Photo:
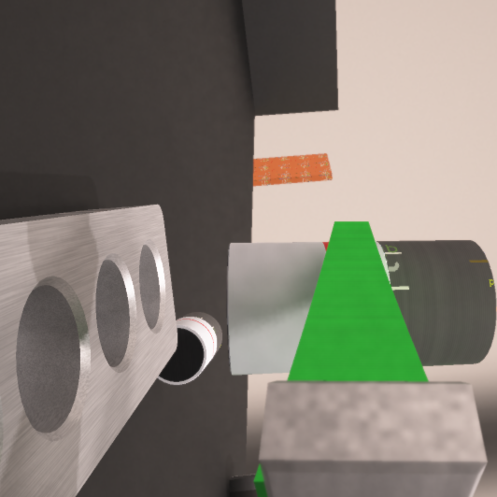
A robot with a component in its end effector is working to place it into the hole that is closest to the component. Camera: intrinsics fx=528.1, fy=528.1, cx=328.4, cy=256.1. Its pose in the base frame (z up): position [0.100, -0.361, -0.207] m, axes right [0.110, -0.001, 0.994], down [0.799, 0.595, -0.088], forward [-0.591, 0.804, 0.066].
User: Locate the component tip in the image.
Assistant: [230, 308]
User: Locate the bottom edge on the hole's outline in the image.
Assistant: [61, 430]
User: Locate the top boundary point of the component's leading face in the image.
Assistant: [229, 243]
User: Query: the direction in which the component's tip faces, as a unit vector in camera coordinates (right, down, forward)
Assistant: [-0.99, 0.02, -0.14]
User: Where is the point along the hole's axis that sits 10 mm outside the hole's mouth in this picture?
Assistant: [114, 350]
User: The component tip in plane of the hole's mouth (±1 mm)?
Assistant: no
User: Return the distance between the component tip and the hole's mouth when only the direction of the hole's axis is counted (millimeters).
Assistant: 30.9
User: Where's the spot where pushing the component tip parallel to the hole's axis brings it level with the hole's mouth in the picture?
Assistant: [70, 323]
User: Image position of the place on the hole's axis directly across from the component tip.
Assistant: [228, 339]
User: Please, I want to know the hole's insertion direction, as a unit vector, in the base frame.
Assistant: [0.00, 0.00, -1.00]
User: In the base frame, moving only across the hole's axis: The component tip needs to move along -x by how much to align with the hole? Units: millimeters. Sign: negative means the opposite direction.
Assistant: -7.8
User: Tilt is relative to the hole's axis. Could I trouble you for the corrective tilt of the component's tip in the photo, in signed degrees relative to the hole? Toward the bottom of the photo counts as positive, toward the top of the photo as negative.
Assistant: +4°
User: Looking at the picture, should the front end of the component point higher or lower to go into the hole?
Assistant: lower
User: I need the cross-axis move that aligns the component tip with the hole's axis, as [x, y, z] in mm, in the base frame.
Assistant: [7.8, -1.6, 0.0]
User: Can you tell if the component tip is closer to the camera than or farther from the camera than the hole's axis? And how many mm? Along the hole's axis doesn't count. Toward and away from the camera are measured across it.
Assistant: 5.3 mm farther
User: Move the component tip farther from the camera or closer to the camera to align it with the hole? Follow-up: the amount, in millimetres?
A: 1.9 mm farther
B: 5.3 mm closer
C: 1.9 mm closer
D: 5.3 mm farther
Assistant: B
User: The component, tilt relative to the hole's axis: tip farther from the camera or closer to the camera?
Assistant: closer
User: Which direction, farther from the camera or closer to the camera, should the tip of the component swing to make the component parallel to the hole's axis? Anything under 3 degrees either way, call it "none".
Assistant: farther
